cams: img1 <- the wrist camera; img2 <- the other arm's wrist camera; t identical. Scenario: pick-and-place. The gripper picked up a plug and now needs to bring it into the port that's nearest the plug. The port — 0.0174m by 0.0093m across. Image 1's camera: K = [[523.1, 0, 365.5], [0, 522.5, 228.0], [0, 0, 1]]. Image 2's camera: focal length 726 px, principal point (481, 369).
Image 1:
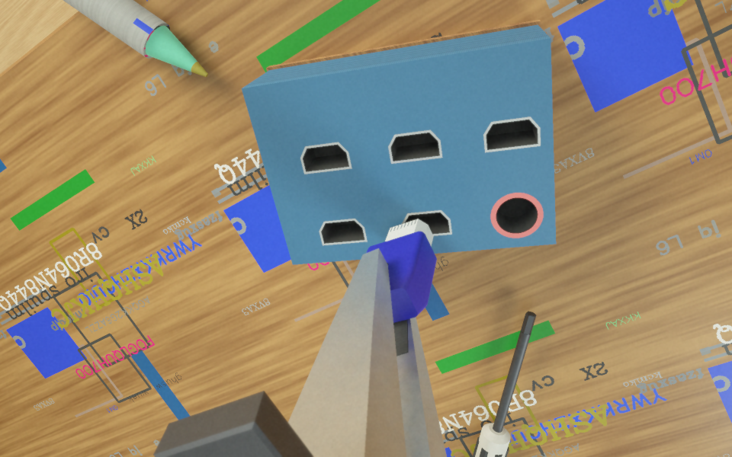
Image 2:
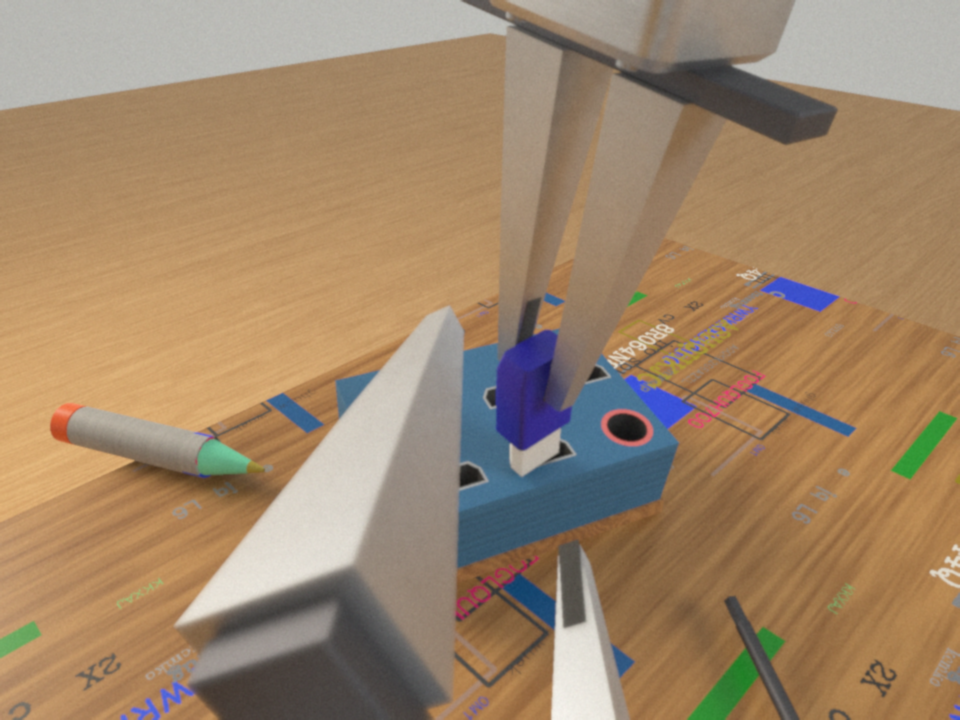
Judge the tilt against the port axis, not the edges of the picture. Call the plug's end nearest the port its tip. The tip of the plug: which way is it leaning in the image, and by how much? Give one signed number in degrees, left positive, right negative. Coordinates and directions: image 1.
-3.9°

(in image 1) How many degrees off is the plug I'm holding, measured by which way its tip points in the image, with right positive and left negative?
3.9°

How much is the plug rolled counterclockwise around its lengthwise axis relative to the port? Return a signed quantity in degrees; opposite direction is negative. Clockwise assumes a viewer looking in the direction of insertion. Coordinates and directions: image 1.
15.6

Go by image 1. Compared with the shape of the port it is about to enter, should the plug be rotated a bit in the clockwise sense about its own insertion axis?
Yes

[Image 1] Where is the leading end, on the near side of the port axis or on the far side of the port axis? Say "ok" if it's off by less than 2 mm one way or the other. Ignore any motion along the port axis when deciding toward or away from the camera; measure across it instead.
far side

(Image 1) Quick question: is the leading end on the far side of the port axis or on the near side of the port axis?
far side

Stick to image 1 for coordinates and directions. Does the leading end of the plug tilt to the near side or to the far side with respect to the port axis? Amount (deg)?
1.1 deg to the near side
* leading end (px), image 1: (408, 232)
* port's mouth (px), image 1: (426, 224)
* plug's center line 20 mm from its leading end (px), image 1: (400, 259)
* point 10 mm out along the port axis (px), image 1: (424, 236)
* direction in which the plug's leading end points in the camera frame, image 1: [0.22, -0.48, 0.85]
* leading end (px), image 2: (531, 457)
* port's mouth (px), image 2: (545, 451)
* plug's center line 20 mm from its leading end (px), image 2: (533, 416)
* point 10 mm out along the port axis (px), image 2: (549, 431)
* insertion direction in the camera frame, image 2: [-0.06, 0.76, 0.65]
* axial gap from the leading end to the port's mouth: 1.9 mm
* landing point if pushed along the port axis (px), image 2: (530, 460)
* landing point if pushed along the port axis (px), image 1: (409, 230)

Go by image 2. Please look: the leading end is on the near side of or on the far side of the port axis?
near side

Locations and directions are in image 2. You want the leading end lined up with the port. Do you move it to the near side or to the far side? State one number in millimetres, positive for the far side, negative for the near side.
5.6
